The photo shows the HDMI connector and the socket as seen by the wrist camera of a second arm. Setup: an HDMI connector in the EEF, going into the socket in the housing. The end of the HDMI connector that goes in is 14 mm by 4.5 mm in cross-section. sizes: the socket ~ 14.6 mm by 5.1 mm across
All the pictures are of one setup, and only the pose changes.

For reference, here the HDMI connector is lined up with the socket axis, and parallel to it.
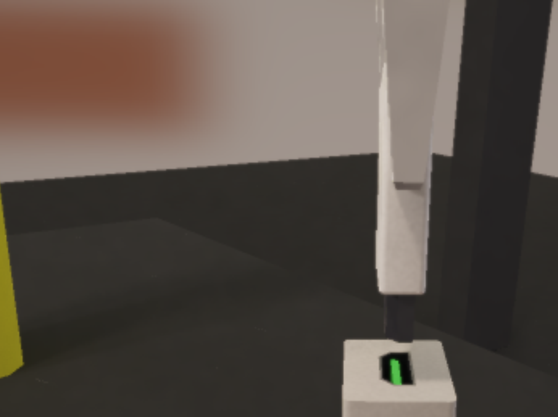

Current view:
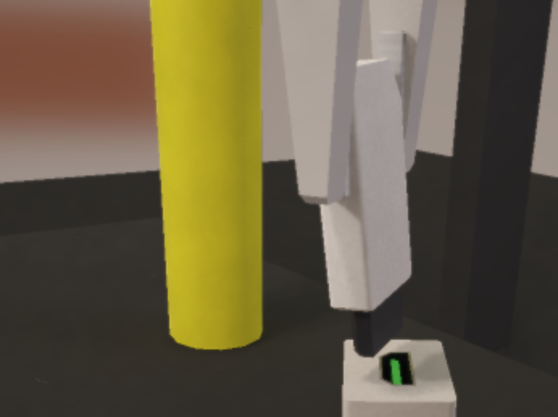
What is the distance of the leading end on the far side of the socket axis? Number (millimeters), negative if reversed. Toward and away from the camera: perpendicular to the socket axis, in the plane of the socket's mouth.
-2.1

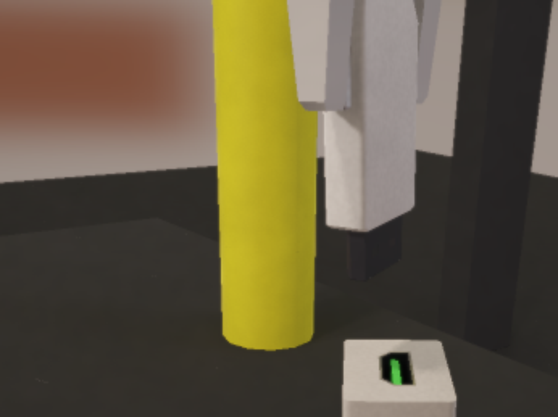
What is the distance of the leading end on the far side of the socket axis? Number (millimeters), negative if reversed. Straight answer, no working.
3.5

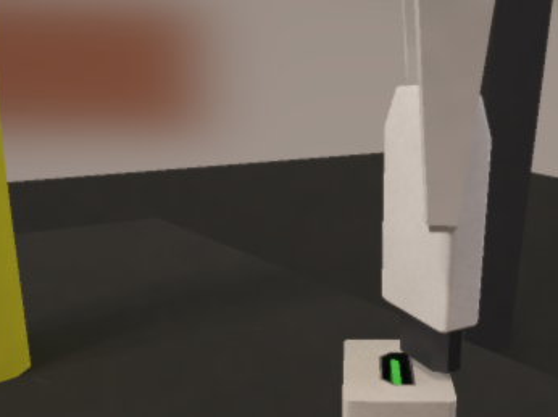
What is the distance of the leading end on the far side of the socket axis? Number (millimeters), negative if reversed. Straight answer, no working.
0.5

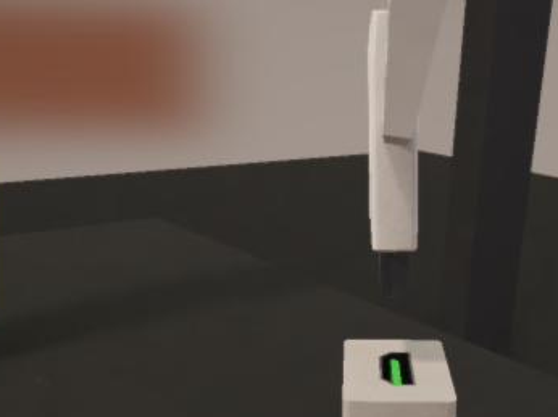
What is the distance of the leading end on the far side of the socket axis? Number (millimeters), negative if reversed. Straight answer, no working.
7.5

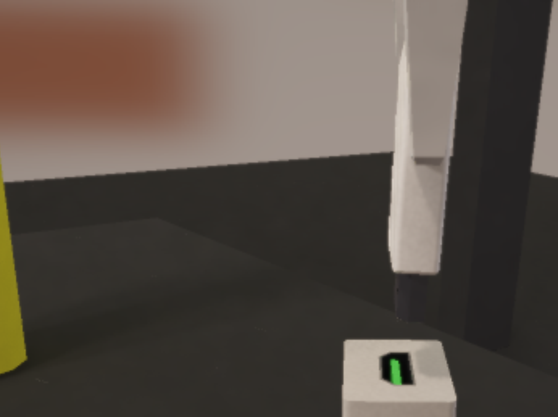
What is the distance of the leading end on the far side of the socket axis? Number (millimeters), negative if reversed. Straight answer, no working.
0.1

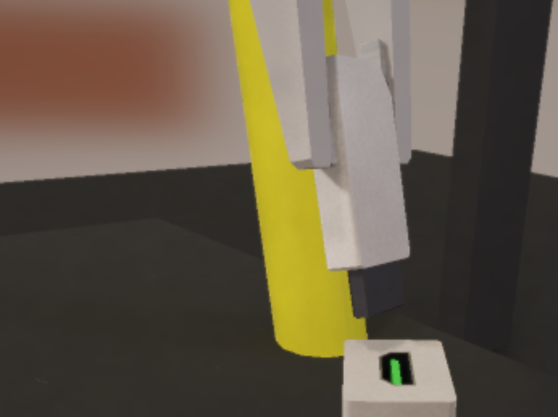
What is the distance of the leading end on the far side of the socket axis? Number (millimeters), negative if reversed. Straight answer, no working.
12.1

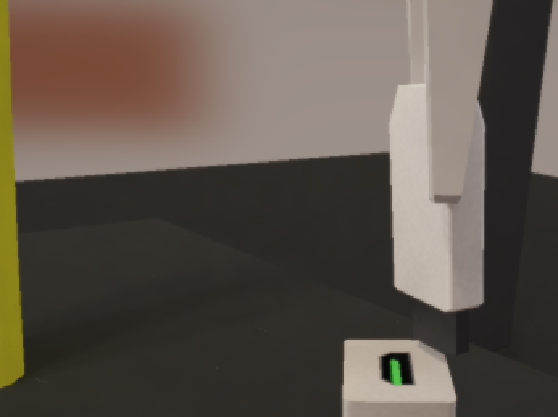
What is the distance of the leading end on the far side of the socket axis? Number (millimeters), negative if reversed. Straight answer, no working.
7.6
